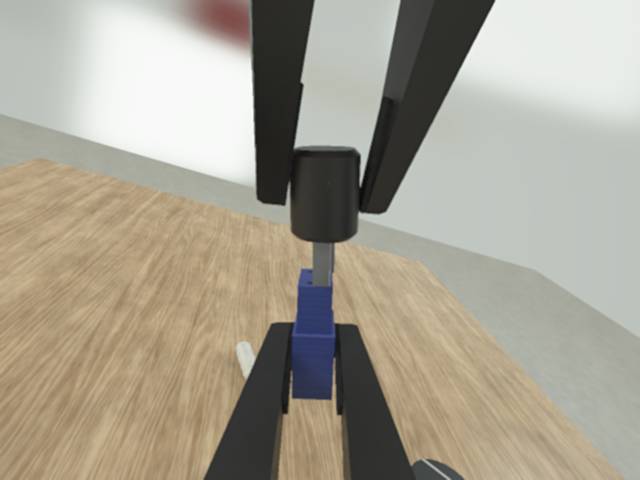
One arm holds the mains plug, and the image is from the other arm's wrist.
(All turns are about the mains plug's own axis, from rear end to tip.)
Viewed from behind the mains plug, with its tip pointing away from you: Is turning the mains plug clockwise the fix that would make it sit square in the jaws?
no
